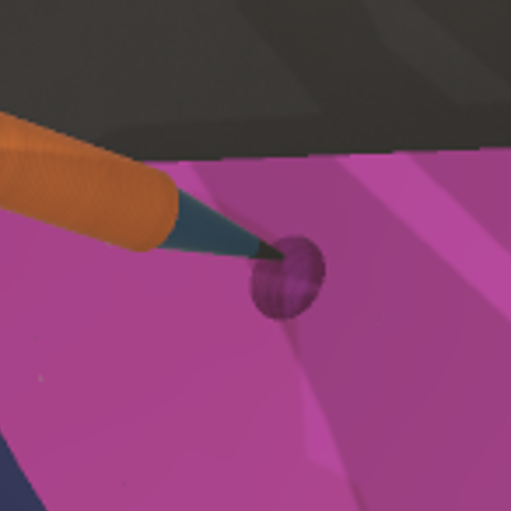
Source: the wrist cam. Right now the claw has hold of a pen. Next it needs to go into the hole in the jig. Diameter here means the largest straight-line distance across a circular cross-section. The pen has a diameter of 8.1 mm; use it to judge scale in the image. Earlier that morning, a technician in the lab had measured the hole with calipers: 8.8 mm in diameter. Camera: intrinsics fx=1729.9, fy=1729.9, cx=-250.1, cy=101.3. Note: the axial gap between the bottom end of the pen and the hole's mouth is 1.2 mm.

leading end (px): [282, 257]
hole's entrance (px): [286, 277]
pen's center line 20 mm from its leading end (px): [138, 207]
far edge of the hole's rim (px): [256, 261]
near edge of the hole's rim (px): [318, 294]
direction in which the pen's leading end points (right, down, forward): [0.82, 0.27, 0.50]
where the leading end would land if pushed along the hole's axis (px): [289, 261]
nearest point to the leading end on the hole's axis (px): [279, 273]

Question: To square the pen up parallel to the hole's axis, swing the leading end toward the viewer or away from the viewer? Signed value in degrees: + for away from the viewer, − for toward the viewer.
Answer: 1

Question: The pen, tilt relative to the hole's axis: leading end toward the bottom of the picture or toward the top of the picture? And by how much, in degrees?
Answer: 6 deg up

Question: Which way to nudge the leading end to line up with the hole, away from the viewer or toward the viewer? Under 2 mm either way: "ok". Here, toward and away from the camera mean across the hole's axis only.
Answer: ok
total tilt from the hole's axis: 6 deg
